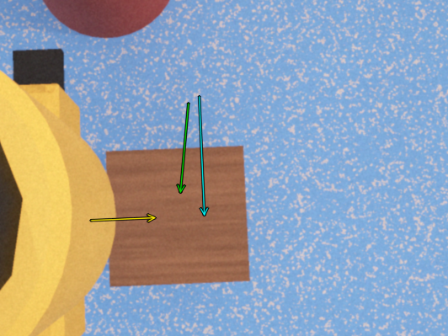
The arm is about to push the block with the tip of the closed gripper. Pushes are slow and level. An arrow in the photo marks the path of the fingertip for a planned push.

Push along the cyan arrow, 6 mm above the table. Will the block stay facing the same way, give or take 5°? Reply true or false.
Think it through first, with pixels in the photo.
The push goes from (199, 96) to (204, 214).
In the photo, it goes mostly down.
The center of mass is at (178, 216).
The push's line passes right of the center of mass.
Pushing down, right of the center of mass, turns it clockwise.
Answer: false
